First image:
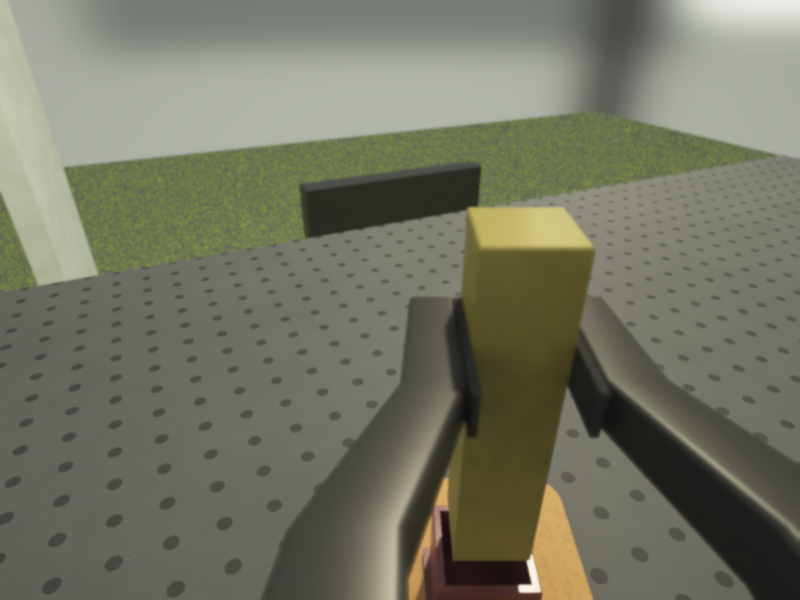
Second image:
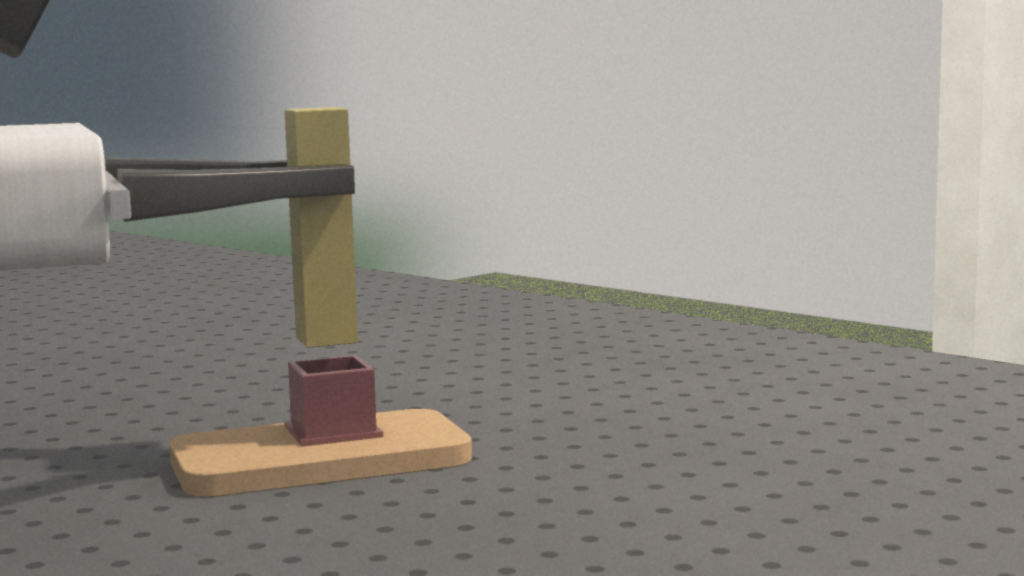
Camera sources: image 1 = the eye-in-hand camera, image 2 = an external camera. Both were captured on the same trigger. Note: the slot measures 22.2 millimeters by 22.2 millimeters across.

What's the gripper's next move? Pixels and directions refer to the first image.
It's lined up and straight, so guide it straight in.
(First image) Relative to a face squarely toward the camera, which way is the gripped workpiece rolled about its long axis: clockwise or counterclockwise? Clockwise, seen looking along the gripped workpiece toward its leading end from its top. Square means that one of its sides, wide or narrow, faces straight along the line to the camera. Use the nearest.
counterclockwise
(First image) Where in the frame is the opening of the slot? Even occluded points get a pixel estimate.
(483, 545)
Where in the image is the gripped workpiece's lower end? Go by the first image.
(486, 527)
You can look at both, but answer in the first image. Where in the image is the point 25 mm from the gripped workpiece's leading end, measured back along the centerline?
(495, 460)
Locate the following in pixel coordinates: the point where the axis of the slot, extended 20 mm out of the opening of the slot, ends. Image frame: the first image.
(489, 496)
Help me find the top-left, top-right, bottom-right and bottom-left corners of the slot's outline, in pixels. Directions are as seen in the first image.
(439, 510), (515, 510), (532, 585), (445, 585)
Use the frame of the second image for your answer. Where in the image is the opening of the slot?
(330, 364)
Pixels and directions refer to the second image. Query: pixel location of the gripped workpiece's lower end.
(326, 340)
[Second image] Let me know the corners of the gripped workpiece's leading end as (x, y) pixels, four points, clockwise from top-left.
(295, 338), (345, 333), (358, 343), (306, 348)
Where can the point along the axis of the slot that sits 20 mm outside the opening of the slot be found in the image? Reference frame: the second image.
(328, 311)
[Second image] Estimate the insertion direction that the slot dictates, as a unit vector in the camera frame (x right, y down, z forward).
[0.02, 0.99, 0.17]
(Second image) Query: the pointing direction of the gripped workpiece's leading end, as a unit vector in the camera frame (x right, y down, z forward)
[0.02, 0.99, 0.17]
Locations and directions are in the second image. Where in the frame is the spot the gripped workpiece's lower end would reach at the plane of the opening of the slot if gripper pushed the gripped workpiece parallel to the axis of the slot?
(327, 365)
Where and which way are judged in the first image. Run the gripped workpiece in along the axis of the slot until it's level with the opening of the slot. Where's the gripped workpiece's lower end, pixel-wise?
(483, 548)
